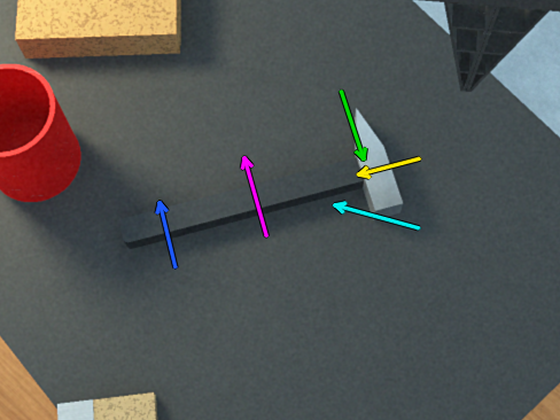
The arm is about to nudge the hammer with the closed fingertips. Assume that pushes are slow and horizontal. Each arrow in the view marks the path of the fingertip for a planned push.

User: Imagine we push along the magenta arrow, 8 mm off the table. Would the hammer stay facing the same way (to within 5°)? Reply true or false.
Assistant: false
